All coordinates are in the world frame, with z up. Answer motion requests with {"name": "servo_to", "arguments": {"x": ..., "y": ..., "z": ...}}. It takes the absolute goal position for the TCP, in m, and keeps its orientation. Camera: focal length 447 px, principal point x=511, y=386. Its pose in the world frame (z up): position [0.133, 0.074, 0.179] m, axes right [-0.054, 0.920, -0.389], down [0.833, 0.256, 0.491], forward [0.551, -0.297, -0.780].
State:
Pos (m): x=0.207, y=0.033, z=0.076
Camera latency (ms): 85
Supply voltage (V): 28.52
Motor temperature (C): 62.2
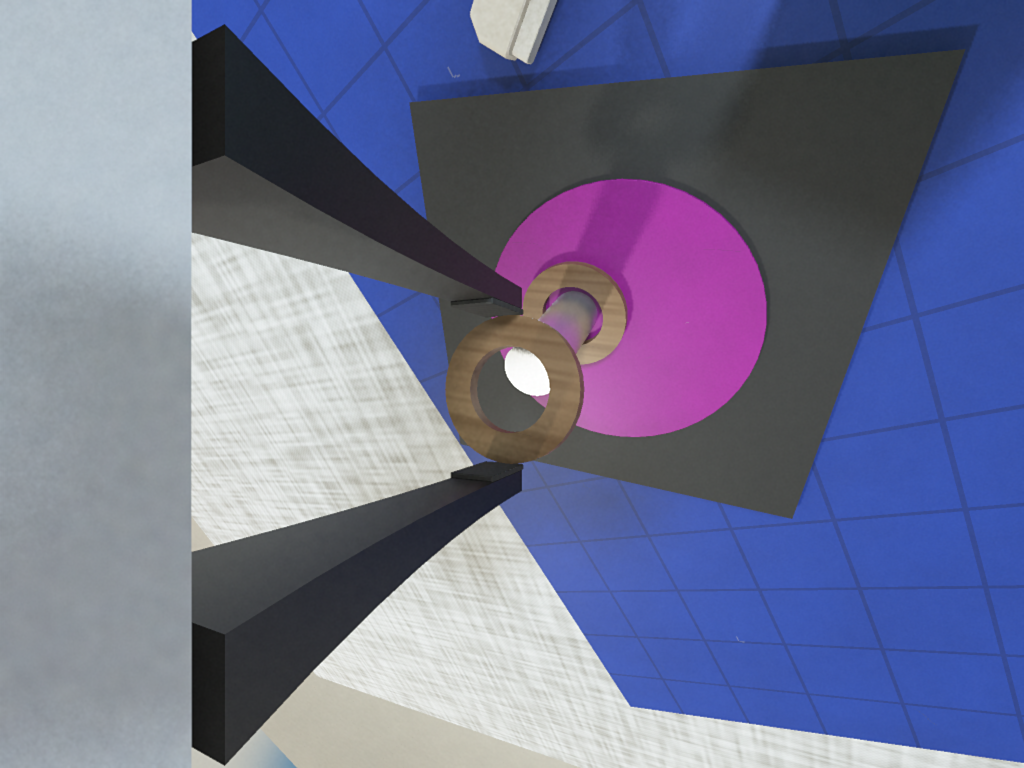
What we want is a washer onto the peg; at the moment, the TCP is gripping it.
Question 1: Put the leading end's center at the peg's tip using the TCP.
{"name": "servo_to", "arguments": {"x": 0.208, "y": 0.033, "z": 0.062}}

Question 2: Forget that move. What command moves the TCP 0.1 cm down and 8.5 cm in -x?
{"name": "servo_to", "arguments": {"x": 0.122, "y": 0.033, "z": 0.075}}

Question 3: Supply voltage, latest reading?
28.52 V
